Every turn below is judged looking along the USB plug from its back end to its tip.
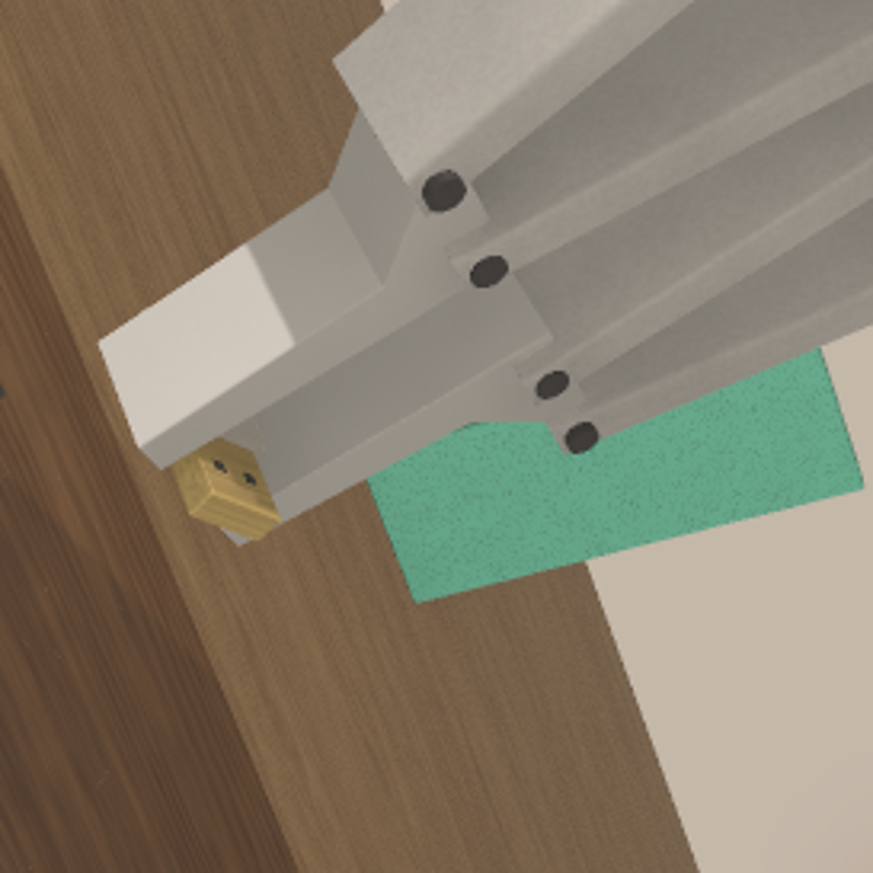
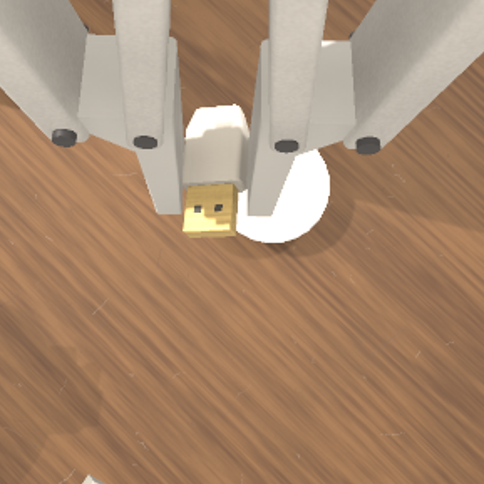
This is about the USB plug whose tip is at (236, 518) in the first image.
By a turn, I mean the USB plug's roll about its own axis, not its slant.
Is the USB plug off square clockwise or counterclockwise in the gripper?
Clockwise
